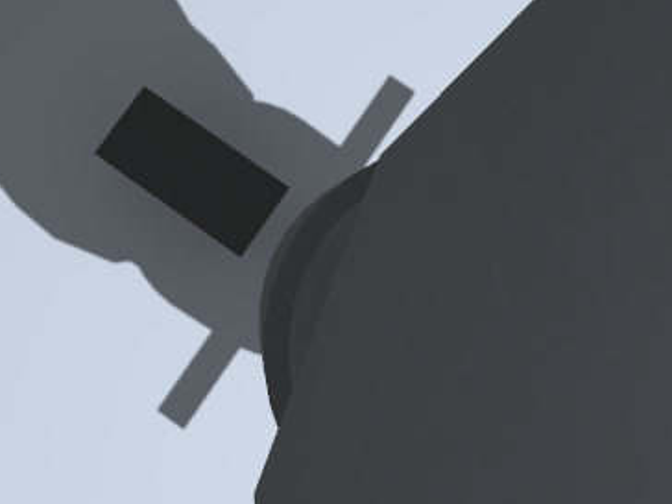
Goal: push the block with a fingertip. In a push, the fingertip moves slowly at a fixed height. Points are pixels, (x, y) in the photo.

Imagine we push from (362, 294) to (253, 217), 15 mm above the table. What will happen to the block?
It slides along with almost no turn.
